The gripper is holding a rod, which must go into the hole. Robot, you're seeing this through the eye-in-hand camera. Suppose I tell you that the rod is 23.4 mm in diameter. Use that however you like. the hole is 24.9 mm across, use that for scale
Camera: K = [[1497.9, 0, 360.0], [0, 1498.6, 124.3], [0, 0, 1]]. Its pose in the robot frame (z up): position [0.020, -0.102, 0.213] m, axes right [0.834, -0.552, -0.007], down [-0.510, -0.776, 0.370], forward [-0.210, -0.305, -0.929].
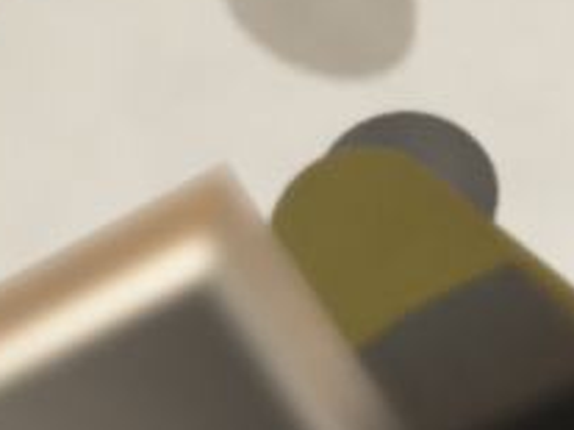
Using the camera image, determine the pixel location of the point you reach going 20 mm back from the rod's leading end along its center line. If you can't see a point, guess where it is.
(407, 292)
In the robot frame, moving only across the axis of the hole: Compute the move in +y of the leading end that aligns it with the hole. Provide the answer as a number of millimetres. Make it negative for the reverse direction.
-6.2
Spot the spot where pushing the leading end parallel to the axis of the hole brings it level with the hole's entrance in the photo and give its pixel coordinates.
(363, 172)
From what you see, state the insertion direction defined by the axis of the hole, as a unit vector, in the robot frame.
[0.00, 0.00, -1.00]
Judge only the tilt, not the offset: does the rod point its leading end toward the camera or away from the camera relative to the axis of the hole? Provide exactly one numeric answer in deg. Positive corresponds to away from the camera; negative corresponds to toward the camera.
10
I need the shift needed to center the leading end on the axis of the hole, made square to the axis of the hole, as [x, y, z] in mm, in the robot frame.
[2.7, -6.2, 0.0]
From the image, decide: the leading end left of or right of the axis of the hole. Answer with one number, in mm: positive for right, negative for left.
-5.6
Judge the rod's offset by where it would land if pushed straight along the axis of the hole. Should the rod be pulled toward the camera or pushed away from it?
pushed
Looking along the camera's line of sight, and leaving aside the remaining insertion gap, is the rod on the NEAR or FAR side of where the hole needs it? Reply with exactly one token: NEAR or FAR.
NEAR
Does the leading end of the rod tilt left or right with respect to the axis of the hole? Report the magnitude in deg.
Left, 14°
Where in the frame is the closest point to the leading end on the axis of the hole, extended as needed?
(409, 269)
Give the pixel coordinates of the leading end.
(362, 241)
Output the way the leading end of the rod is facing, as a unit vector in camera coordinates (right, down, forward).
[-0.24, -0.20, 0.95]
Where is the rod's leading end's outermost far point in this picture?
(368, 333)
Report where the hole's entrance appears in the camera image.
(406, 198)
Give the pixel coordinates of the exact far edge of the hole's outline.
(407, 281)
